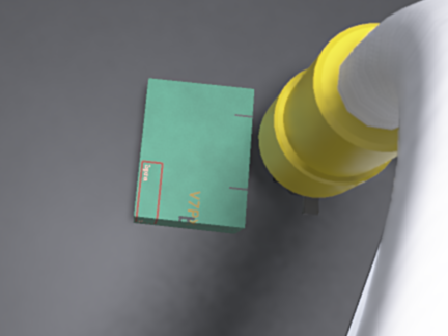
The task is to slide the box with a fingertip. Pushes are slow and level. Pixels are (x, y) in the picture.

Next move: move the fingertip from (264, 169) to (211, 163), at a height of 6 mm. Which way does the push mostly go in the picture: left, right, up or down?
left

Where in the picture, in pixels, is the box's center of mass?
(192, 157)

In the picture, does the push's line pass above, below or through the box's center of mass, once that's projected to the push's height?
Through it

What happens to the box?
It slides along with almost no turn.
